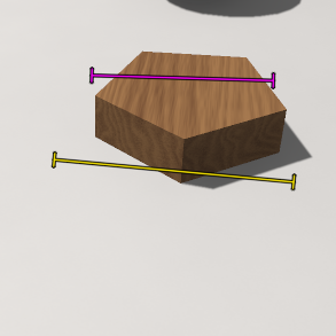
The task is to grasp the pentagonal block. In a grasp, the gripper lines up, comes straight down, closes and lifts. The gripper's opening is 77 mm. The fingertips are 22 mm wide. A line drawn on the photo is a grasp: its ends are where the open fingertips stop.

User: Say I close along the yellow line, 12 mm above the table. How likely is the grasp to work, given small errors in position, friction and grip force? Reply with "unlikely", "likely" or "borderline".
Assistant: unlikely
